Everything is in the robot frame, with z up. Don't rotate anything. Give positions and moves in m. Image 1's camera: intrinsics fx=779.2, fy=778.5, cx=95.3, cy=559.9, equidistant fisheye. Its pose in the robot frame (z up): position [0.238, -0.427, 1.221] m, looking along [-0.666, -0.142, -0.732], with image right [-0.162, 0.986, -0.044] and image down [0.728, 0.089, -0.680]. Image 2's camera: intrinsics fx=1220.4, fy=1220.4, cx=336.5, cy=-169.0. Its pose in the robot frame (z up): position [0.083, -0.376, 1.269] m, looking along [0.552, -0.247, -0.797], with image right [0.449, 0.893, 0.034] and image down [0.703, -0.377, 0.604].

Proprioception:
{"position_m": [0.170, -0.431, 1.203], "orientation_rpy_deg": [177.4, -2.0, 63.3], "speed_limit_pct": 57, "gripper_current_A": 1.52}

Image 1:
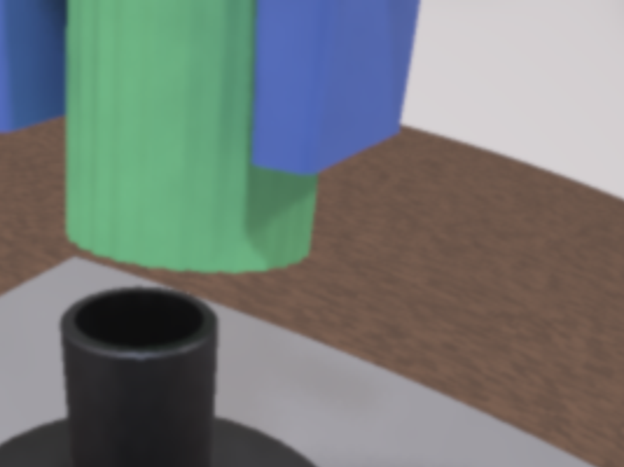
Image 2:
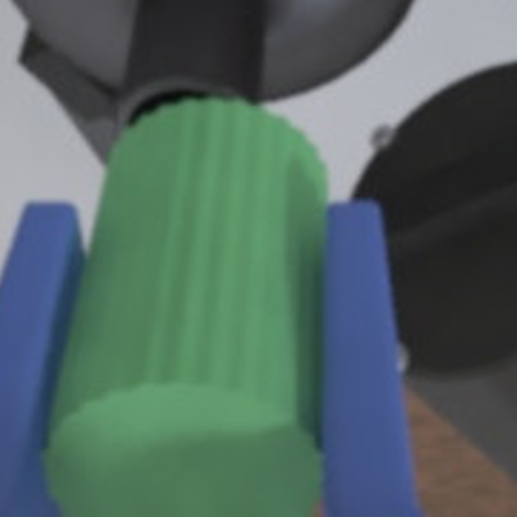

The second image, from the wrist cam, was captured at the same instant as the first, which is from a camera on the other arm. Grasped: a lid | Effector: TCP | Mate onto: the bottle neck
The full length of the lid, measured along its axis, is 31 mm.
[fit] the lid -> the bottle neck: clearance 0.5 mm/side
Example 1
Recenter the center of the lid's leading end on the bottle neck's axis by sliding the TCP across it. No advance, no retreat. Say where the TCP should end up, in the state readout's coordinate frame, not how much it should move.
[0.170, -0.436, 1.203]

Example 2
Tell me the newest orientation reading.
[177.4, -2.0, 63.3]

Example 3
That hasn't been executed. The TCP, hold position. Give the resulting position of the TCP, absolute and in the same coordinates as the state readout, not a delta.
[0.170, -0.431, 1.203]
